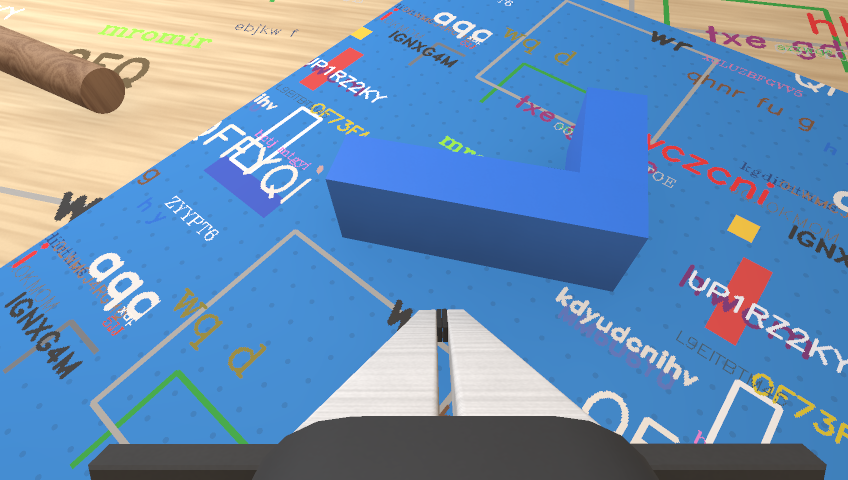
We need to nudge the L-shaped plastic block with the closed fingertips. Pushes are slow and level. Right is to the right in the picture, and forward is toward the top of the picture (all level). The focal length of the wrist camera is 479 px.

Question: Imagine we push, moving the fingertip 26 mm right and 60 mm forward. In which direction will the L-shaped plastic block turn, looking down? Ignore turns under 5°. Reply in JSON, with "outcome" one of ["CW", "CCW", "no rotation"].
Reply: {"outcome": "CW"}
